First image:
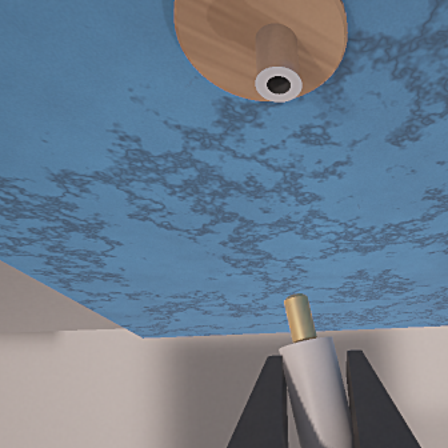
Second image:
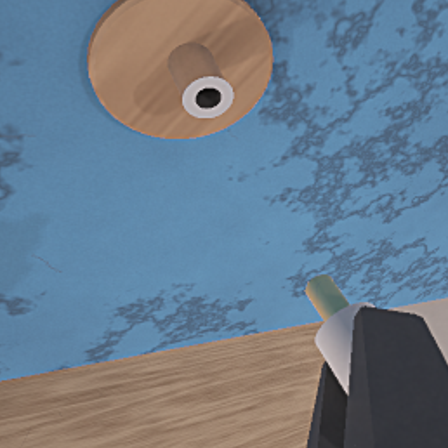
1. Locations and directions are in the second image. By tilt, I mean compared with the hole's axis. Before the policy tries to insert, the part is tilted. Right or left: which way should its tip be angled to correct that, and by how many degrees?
Right, 6 degrees

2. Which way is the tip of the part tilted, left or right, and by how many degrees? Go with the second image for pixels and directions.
Left, 6 degrees

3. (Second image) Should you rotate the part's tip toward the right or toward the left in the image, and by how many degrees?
Toward the right, 6°

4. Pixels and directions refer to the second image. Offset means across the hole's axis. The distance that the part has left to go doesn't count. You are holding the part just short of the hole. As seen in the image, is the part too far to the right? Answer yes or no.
Yes

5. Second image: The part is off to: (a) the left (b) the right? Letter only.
b

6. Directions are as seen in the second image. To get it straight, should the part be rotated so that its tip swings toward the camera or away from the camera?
Toward the camera

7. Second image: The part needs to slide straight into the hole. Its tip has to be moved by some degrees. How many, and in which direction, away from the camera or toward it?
8 degrees, toward the camera.
